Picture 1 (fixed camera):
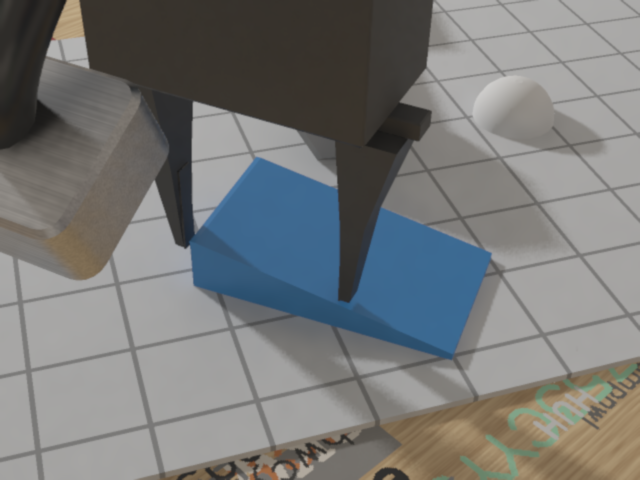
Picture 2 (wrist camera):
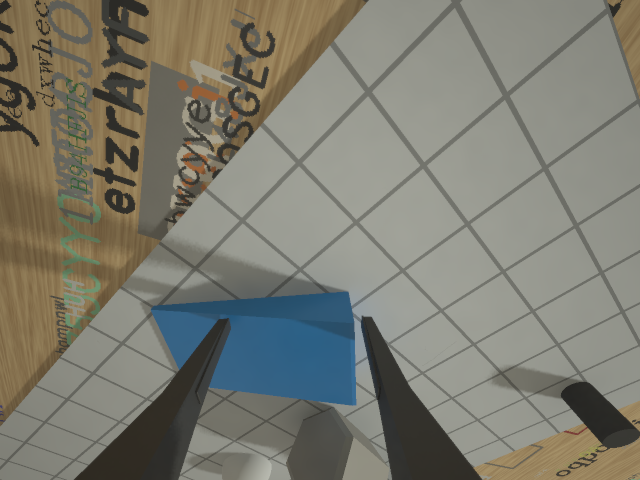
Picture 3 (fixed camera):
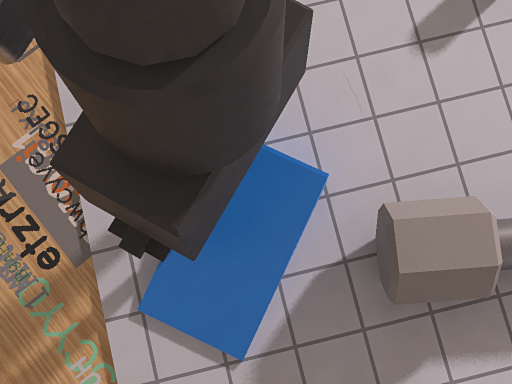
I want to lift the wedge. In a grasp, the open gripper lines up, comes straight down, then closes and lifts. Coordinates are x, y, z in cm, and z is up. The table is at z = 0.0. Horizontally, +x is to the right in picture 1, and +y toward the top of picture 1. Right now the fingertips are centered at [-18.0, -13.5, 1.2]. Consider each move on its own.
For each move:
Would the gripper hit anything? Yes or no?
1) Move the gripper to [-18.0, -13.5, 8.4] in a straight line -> No
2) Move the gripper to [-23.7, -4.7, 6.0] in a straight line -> No
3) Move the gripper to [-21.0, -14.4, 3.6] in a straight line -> No
